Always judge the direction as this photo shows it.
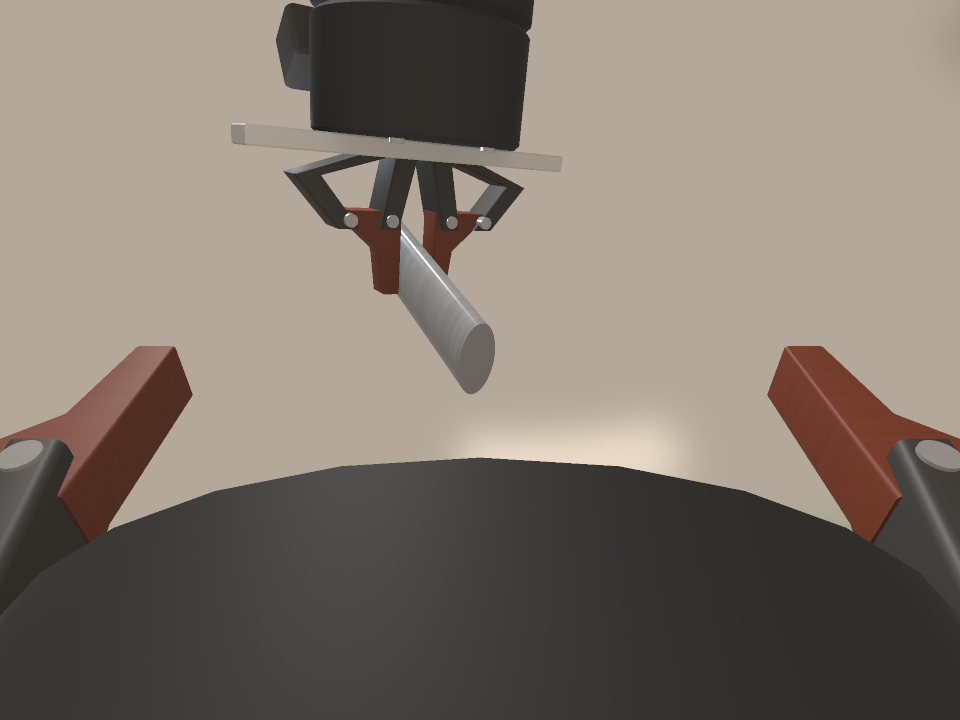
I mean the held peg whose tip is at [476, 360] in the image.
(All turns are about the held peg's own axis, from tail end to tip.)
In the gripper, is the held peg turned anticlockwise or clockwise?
Anticlockwise

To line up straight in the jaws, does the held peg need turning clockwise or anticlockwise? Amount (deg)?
11.1 deg clockwise
